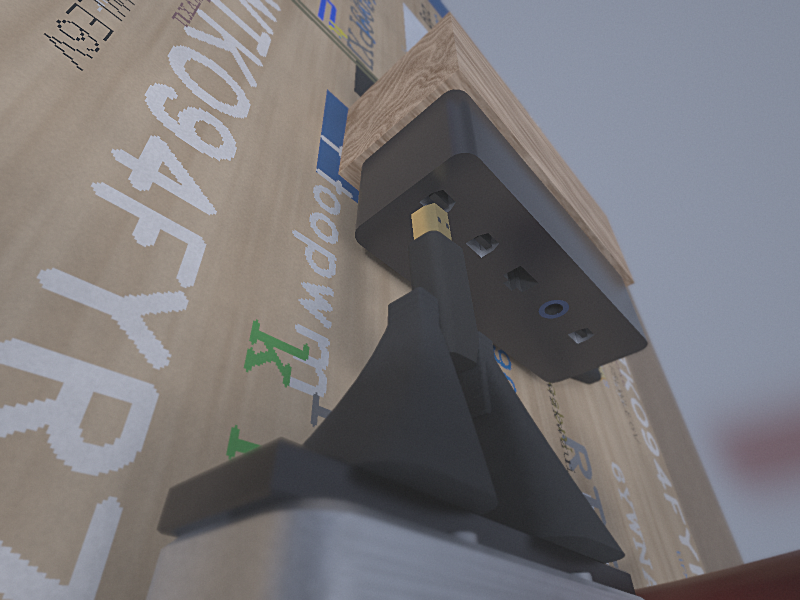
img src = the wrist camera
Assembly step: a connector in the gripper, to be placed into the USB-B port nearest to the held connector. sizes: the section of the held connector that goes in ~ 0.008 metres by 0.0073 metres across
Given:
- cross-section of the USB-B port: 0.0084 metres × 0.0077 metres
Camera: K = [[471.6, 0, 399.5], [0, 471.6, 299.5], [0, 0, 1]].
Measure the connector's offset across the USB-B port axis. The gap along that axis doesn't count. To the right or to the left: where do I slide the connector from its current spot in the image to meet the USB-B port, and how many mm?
To the right, 2.6 mm

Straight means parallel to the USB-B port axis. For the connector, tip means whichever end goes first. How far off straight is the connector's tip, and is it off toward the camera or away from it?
8°, toward the camera

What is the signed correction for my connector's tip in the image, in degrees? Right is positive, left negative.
4°

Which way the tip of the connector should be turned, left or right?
It should be turned to the right.

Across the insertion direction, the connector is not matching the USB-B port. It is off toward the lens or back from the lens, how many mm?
Toward the lens, 2.1 mm.
